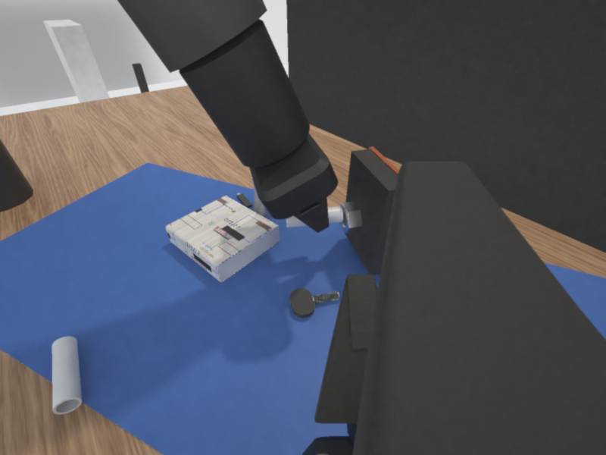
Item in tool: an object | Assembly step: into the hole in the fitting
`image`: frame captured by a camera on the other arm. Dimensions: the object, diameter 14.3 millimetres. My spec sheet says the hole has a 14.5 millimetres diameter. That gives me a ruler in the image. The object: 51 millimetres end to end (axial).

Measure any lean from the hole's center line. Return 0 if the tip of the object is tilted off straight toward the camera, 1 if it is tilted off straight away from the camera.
0

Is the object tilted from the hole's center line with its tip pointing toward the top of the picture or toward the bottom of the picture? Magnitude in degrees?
4° down

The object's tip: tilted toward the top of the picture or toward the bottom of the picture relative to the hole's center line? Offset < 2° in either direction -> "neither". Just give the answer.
down

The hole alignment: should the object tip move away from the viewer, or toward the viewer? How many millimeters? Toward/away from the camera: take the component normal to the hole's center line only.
Can't tell exactly from this view: somewhere between 6.0 mm toward and 6.0 mm away. I'd look again from closer, or from another side.

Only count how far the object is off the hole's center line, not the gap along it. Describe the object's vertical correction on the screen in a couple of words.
Move it down

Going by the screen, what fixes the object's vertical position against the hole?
Bring it lower

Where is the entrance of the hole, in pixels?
(343, 218)

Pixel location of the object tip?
(341, 214)

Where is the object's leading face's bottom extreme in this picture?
(341, 221)

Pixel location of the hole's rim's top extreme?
(341, 210)

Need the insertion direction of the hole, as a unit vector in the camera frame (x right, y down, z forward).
[0.96, -0.17, 0.22]

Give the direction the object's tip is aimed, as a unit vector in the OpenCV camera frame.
[0.98, -0.11, 0.14]

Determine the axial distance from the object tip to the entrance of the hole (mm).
0.9

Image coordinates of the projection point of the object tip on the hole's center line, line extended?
(342, 218)

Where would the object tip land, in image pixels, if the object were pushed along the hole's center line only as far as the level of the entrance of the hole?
(341, 213)
